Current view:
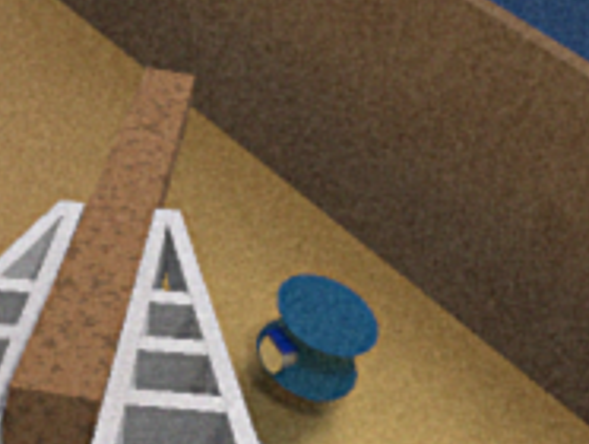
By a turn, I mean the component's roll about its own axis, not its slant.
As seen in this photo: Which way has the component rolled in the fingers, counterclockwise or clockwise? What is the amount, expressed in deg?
clockwise, 5°
